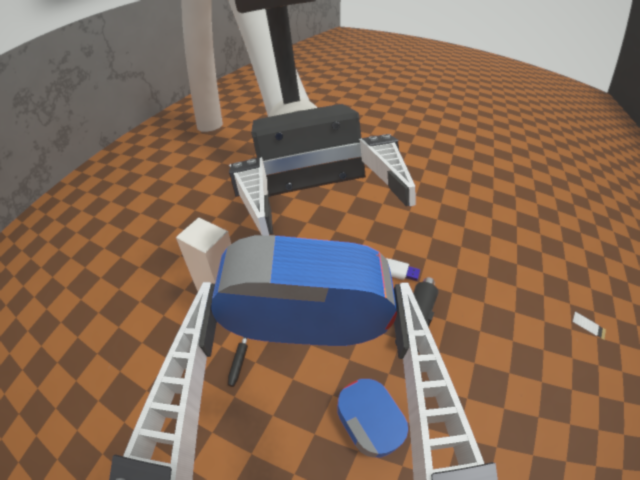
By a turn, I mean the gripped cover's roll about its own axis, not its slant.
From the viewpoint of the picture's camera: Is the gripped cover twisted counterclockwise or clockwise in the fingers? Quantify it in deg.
clockwise, 8°

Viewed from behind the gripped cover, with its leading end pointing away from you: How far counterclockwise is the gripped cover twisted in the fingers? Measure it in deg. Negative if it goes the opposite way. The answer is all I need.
-8

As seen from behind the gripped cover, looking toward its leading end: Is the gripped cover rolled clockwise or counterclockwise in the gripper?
clockwise
